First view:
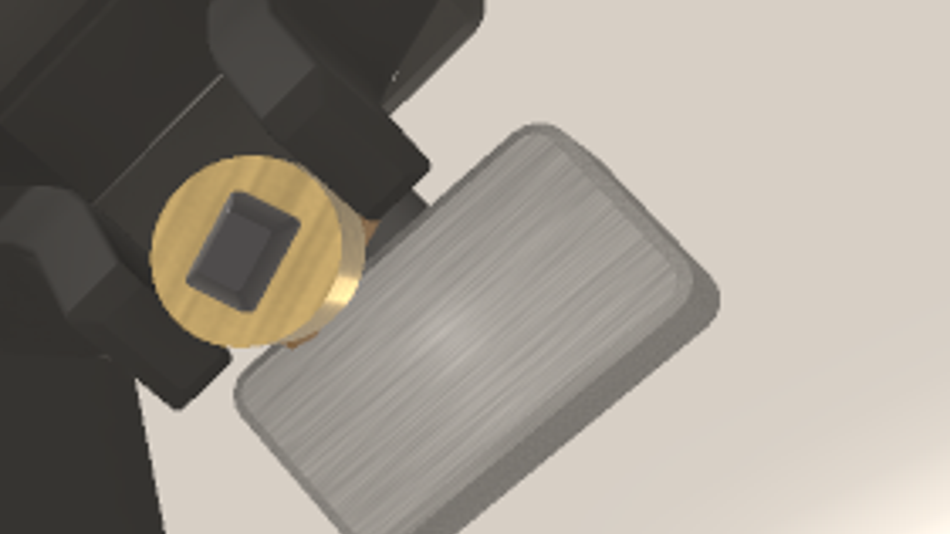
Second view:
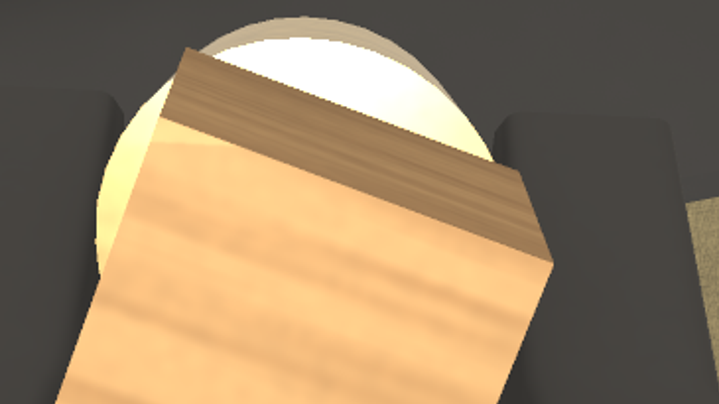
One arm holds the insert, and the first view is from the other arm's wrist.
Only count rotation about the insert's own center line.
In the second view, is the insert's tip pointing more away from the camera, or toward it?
Away

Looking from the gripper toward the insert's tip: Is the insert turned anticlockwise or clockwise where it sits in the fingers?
Clockwise
